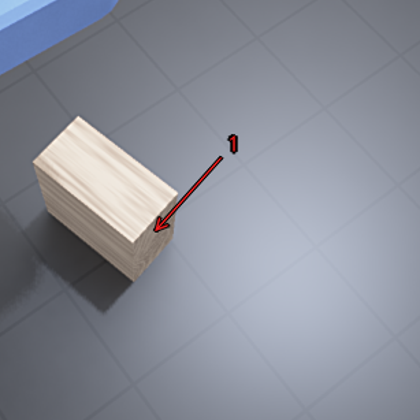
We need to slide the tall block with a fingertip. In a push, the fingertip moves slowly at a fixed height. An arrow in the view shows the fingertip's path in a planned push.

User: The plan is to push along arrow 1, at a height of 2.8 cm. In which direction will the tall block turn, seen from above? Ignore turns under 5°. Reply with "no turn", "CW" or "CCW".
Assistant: CW
